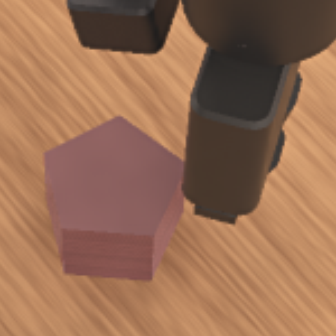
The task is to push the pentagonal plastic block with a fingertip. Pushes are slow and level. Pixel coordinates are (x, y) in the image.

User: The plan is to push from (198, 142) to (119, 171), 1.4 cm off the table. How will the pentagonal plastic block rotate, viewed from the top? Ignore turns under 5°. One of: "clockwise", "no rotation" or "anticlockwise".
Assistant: anticlockwise
